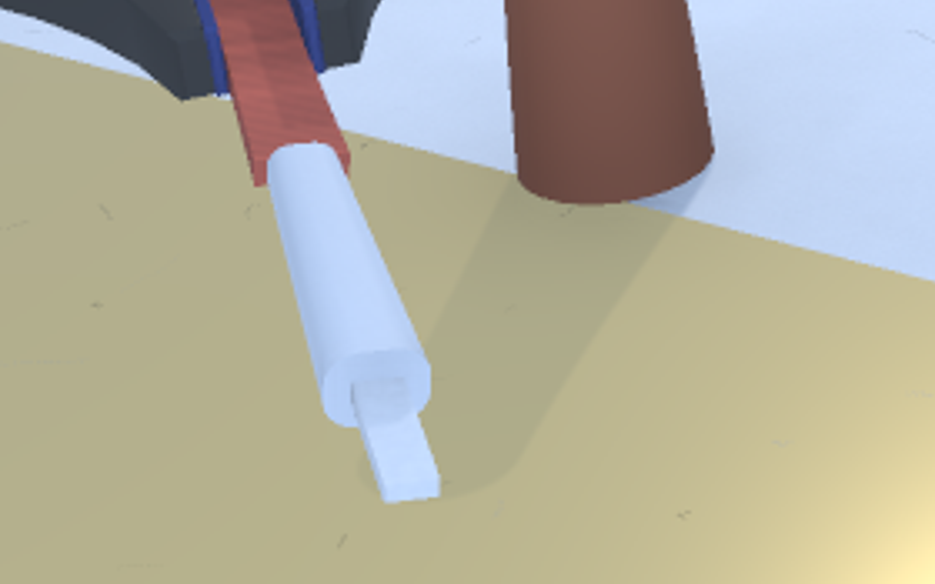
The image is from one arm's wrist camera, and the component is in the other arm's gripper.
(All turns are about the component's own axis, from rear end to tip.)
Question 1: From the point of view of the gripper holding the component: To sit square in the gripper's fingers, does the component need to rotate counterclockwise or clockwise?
clockwise
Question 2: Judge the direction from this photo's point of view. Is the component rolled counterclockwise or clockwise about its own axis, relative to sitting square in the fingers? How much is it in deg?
clockwise, 8 degrees
